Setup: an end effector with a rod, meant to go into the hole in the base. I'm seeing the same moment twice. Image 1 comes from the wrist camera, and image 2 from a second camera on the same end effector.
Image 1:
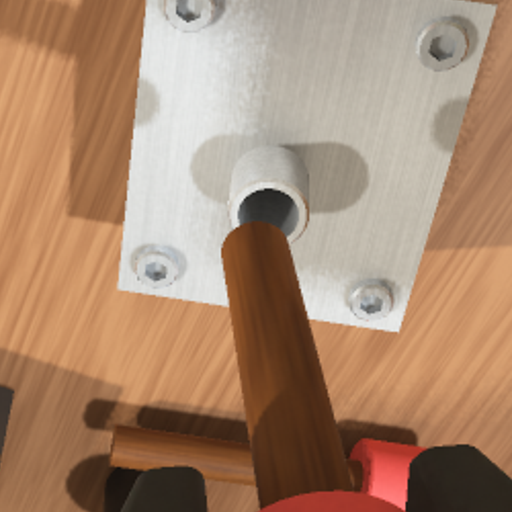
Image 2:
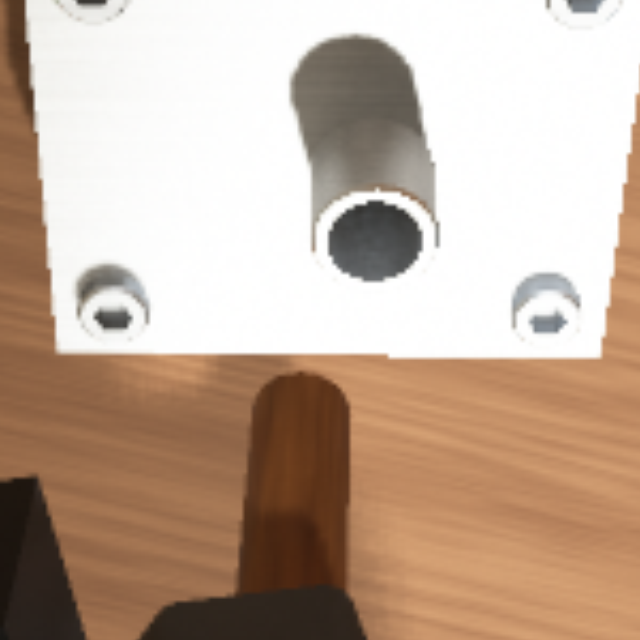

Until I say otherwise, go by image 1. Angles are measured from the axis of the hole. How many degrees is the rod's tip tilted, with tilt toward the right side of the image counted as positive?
-8°
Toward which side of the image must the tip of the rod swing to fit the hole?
Right
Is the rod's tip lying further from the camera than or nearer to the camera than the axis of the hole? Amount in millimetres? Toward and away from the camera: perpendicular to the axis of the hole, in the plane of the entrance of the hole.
nearer, 6.3 mm
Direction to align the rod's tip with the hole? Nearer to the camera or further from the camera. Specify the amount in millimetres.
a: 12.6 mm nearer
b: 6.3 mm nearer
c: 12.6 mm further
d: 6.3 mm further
d
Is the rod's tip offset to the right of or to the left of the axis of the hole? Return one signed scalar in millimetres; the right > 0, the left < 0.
-1.3
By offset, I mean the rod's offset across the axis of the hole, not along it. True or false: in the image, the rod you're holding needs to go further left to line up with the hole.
False
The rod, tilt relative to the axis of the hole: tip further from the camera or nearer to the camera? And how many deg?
further, 1°
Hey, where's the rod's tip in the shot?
[255, 251]
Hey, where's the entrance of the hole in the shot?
[268, 216]
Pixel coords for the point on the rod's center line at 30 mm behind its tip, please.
[290, 423]
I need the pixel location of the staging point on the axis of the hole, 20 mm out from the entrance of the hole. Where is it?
[264, 300]
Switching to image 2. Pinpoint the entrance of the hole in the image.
[374, 242]
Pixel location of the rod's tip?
[301, 414]
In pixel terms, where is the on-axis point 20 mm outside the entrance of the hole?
[381, 397]
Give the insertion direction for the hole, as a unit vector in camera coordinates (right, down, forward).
[-0.01, -0.74, 0.68]
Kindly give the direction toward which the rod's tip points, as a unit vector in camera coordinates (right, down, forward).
[0.02, -0.64, 0.77]
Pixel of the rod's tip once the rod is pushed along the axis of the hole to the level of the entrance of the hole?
[300, 261]
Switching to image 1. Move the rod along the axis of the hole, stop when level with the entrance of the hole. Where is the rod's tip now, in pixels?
[260, 172]
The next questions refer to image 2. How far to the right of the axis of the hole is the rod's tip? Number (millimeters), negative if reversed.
-6.1
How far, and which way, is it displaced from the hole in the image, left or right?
6.1 mm left
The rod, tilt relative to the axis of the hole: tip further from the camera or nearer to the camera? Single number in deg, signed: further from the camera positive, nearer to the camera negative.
8
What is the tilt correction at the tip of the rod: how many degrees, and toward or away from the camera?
8° toward the camera
